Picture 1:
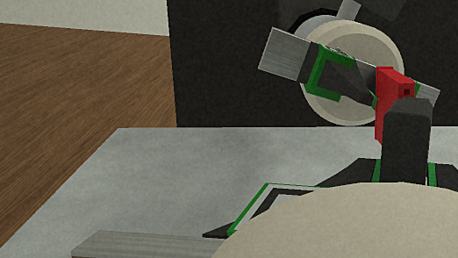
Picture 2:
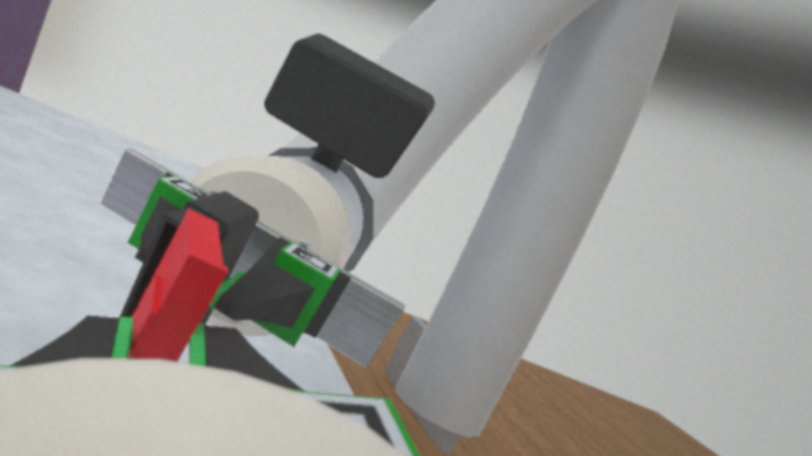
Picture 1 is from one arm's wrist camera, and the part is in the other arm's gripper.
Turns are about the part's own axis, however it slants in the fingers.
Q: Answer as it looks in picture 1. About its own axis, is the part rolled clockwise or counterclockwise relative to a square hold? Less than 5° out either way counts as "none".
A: counterclockwise
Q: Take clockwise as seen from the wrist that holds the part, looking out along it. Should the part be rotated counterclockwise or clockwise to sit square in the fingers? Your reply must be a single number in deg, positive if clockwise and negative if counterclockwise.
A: -21
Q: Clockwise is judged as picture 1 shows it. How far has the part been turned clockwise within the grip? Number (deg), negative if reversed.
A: -21
